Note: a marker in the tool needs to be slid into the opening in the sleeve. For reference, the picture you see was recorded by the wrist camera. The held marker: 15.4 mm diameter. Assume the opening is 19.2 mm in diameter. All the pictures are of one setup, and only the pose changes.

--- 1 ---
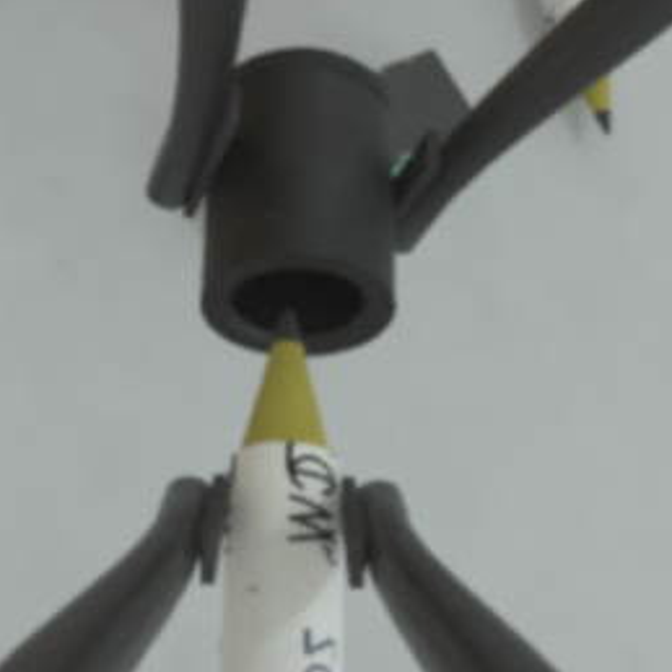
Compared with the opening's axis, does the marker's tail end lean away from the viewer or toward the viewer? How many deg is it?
0 deg
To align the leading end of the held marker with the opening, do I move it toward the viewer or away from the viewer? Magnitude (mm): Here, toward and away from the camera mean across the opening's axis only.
0.0 mm

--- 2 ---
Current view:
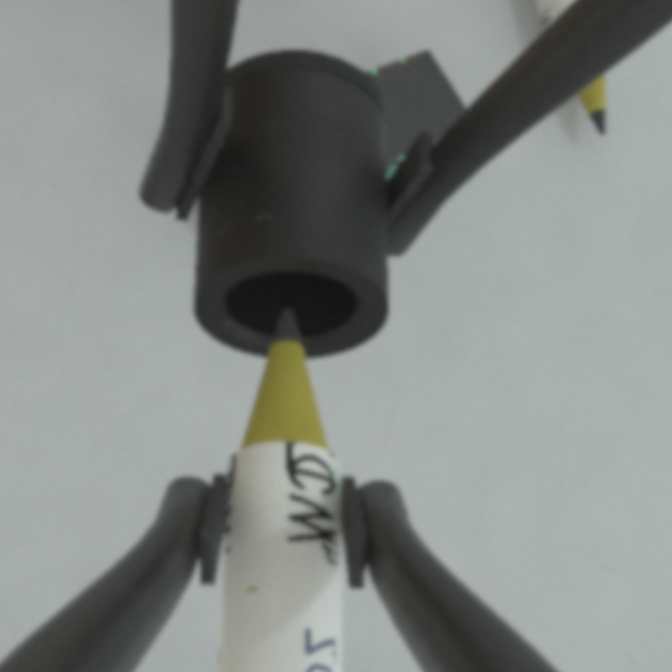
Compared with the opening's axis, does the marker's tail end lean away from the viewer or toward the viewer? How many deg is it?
0 deg
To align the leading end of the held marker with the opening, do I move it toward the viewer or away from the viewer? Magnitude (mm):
0.2 mm away

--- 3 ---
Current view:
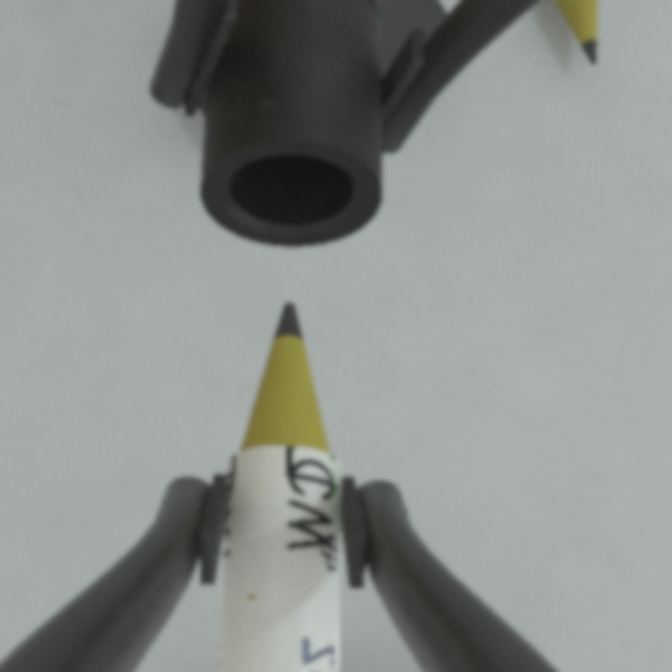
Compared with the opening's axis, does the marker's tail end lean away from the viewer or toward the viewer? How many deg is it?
4 deg away
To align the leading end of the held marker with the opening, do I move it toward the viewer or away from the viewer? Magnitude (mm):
6.6 mm away

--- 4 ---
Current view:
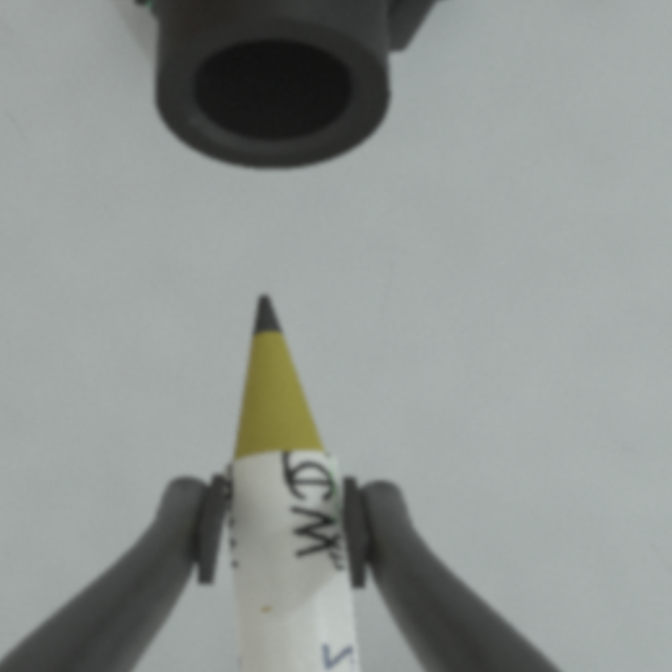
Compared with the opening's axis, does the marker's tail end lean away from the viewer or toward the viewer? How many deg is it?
9 deg away
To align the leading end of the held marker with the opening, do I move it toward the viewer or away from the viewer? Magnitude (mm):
32.6 mm toward

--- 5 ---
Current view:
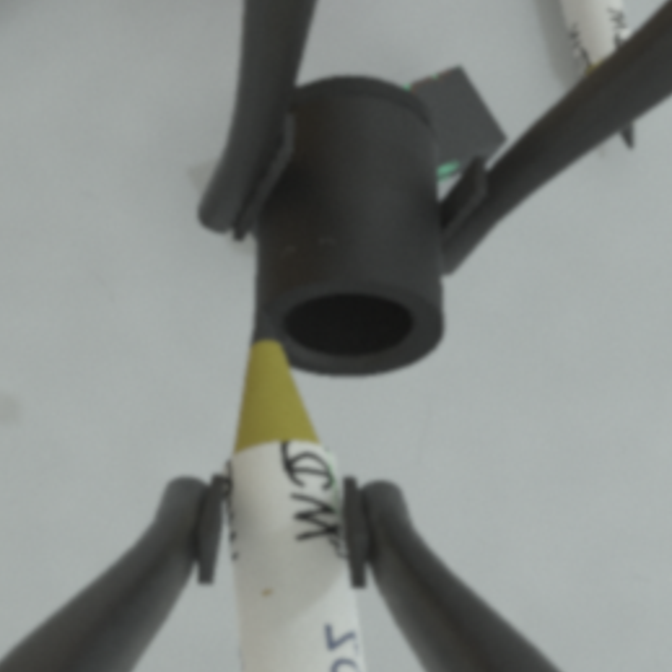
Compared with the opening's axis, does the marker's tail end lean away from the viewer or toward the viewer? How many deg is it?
0 deg
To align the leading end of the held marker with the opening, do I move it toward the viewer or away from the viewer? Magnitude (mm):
5.6 mm away

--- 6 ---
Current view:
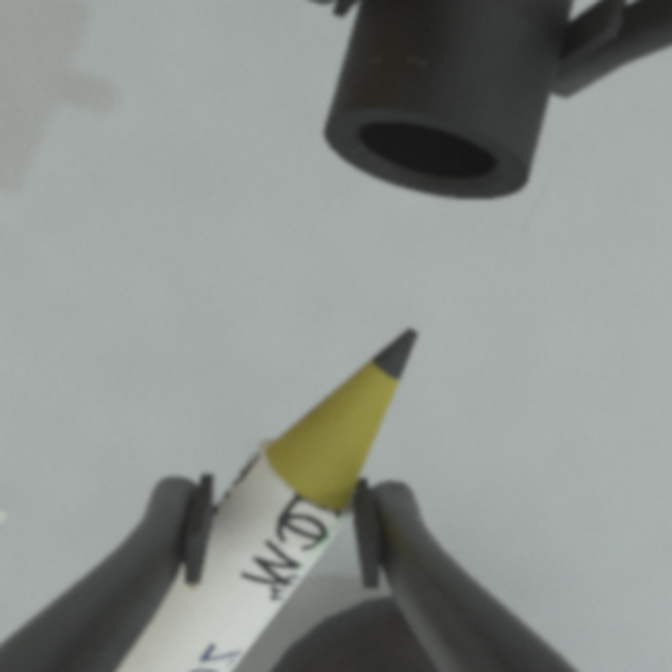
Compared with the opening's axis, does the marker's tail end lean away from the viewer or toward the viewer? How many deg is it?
28 deg away
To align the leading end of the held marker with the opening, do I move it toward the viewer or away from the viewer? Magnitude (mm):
6.7 mm away
